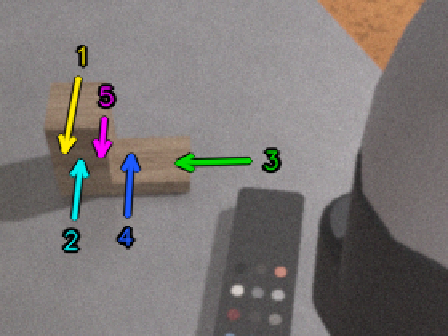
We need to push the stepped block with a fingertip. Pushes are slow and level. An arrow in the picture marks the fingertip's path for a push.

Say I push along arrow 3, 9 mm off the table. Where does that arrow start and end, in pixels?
From [249, 160] to [178, 163]

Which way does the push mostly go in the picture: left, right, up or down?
left

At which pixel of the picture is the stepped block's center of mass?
[97, 144]

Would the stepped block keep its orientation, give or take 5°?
Yes.
